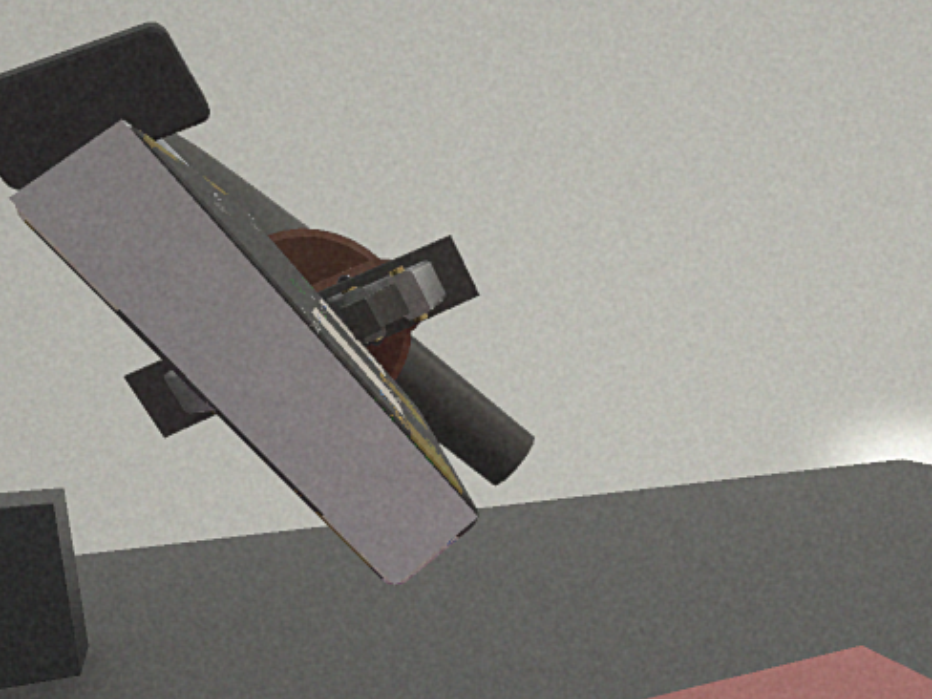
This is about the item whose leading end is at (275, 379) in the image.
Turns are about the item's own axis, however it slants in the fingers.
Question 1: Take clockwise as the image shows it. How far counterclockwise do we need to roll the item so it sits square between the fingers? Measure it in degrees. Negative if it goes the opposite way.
-13
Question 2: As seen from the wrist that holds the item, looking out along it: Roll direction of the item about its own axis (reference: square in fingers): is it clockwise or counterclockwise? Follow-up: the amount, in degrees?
Clockwise, 13 deg
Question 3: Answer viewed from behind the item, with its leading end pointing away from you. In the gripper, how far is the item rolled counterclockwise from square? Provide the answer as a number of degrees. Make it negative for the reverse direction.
-13
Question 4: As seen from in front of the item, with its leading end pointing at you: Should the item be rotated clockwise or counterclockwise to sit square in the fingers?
Clockwise
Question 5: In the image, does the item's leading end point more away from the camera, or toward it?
Toward
